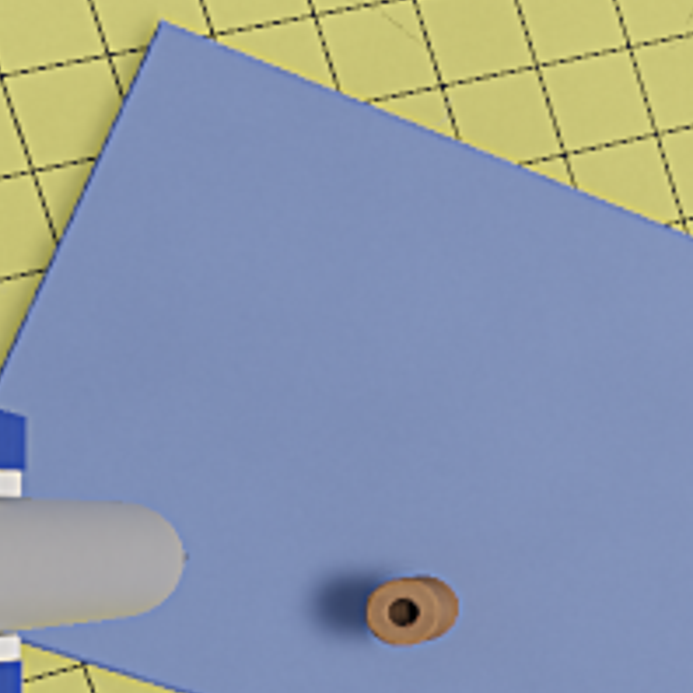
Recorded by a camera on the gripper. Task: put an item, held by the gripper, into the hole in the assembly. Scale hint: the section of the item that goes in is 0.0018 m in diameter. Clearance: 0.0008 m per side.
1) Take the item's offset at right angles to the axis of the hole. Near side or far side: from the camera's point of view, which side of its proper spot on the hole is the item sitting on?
Far side

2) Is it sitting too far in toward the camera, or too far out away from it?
Too far out away from it

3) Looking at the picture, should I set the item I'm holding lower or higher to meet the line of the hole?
lower
